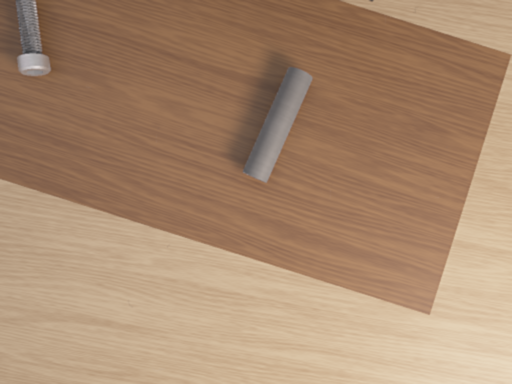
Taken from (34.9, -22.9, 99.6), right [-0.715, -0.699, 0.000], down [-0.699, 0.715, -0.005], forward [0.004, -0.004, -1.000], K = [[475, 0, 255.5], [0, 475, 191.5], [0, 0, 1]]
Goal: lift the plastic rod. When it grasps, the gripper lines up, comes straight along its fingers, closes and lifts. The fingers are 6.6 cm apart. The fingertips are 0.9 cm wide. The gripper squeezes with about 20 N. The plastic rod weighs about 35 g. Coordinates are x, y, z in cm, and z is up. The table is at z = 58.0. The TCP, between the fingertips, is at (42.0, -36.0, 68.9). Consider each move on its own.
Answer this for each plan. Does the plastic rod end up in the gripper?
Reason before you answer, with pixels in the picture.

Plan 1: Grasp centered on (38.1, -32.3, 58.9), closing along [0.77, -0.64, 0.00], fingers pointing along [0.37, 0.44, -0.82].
Open fingertips: (301, 51) and (309, 128)
Their height above the table: 0.9 cm
Way in: clear.
The fingers overlap it by 1.1 cm from their tips.
They meet a corner or a slope.
That's too steep for friction to hold.
Answer: No.

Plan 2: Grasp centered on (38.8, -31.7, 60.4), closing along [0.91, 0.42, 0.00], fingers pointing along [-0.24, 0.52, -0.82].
Open fingertips: (258, 72) and (334, 98)
Their height above the table: 2.4 cm
Way in: clear.
The fingers overlap it by 0.1 cm from their tips.
They meet a corner or a slope.
That's too steep for friction to hold.
Answer: No.
